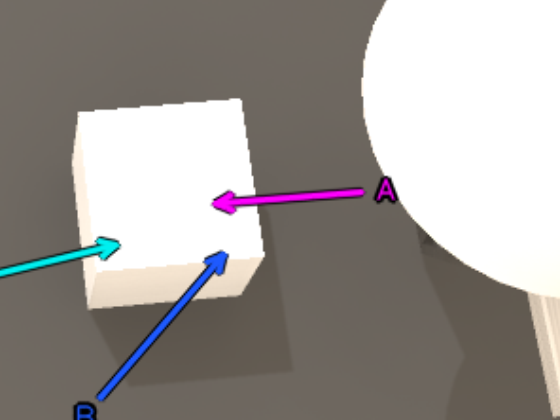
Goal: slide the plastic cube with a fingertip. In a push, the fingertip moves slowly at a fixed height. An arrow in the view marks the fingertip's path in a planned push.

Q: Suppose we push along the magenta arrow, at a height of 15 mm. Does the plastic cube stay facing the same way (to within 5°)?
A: Yes.
